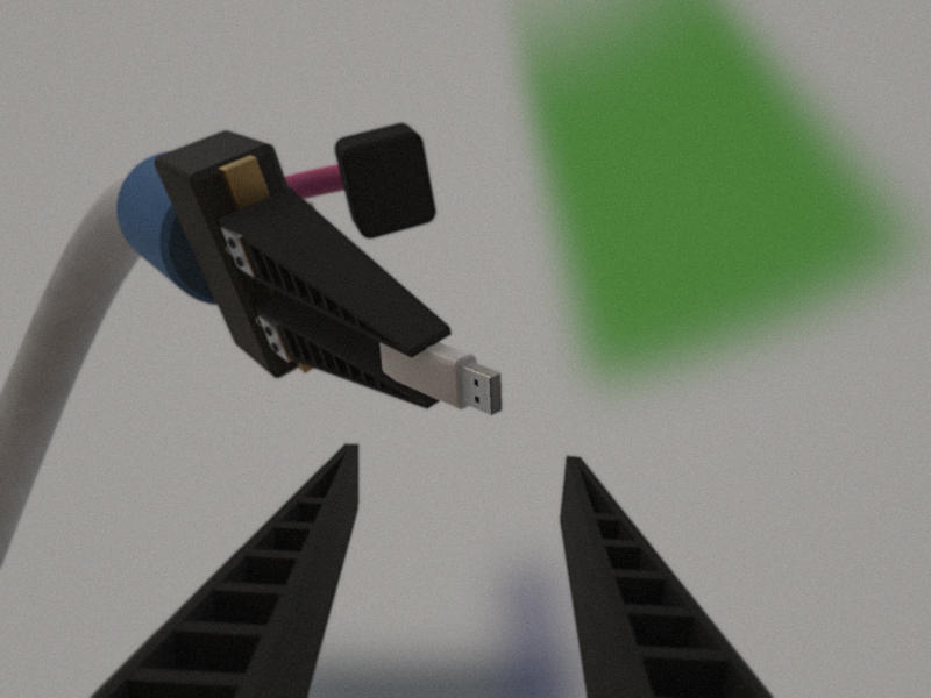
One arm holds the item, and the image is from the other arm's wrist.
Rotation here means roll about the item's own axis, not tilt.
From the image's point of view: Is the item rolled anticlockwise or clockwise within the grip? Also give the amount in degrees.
Clockwise, 14°

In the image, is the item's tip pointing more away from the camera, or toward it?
Toward
